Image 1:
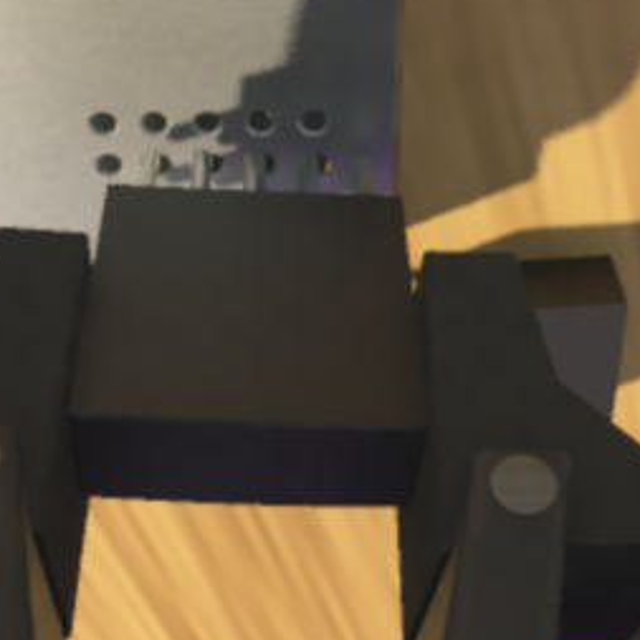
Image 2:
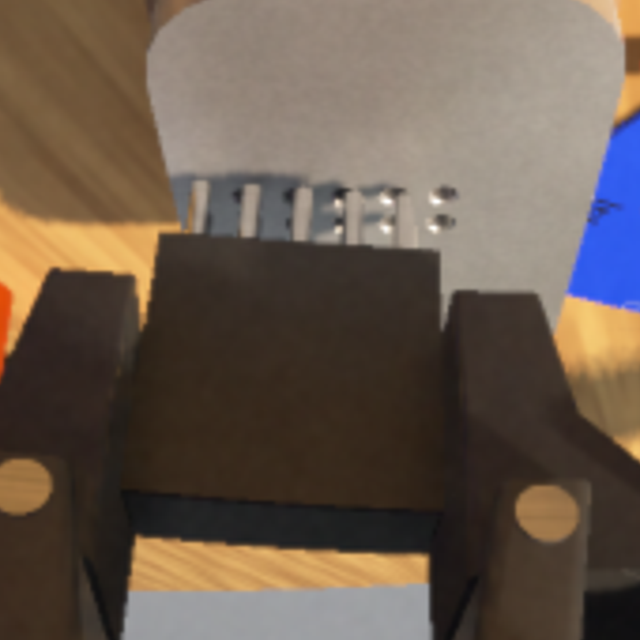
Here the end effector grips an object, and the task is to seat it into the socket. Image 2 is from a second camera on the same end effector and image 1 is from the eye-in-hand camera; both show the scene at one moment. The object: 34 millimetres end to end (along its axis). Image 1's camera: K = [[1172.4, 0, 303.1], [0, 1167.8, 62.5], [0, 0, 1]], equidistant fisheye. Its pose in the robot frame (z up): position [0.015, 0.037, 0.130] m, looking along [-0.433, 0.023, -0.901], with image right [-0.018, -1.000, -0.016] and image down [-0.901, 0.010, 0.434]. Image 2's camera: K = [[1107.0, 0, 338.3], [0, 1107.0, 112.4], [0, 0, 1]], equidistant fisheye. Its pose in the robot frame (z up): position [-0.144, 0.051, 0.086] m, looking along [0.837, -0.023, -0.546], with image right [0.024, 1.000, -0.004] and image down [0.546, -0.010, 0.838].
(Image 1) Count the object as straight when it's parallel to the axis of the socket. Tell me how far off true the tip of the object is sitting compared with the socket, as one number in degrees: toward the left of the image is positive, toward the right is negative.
2°

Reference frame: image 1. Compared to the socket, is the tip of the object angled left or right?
Left.

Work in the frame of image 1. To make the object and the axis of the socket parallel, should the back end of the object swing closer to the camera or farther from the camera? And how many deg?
Closer, 2 degrees

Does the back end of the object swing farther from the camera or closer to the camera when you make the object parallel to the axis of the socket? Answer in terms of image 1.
Closer

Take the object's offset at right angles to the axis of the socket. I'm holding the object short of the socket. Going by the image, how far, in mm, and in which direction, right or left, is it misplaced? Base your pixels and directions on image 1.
4.7 mm, right

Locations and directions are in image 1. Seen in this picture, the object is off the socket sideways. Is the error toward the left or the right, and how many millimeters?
Toward the right, 4.7 mm

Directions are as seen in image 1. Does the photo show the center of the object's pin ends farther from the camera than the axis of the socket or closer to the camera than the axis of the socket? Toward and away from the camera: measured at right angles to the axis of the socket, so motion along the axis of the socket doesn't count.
Farther

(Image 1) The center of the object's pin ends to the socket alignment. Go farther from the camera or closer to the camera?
Closer

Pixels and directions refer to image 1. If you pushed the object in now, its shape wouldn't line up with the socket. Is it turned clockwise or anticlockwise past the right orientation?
It's turned clockwise past it.

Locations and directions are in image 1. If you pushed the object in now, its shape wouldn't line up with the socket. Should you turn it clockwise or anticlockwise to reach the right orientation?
Turn it anticlockwise.
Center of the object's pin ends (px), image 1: (254, 179)
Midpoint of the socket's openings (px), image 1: (209, 145)
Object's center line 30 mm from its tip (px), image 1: (248, 423)
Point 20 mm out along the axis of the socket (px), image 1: (191, 285)
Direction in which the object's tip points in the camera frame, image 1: [-0.02, -0.57, 0.82]
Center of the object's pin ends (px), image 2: (302, 208)
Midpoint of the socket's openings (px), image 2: (345, 210)
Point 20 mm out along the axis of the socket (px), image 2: (344, 383)
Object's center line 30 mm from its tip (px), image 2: (283, 483)
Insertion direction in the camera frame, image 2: [0.01, -0.77, 0.64]
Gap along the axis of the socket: 1.7 mm
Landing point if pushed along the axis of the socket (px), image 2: (302, 194)
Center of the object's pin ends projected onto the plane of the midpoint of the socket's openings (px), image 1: (254, 168)

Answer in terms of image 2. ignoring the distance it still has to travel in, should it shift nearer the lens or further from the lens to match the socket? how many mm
further from the lens, 2.7 mm
